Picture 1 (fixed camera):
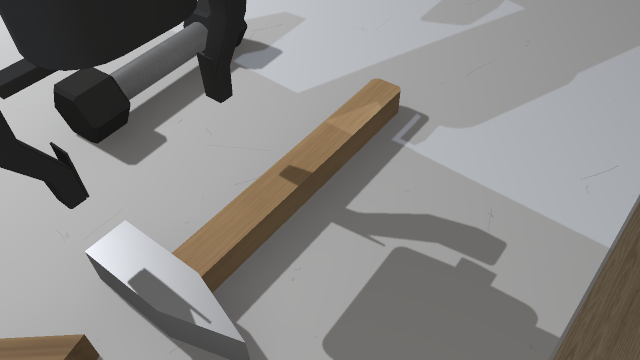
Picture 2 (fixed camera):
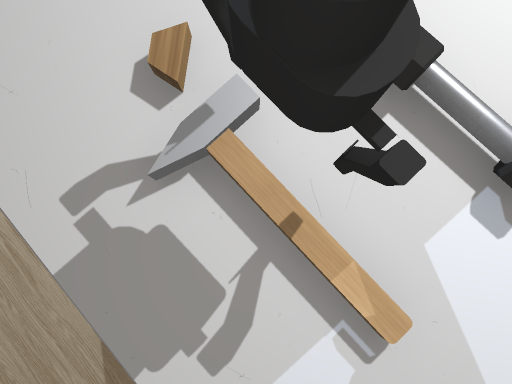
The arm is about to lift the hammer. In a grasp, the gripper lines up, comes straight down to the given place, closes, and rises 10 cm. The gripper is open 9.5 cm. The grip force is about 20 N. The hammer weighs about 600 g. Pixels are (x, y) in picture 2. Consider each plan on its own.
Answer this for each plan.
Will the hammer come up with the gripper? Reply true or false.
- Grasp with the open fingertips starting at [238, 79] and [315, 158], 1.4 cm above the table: false
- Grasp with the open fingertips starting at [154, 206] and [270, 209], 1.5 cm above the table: false
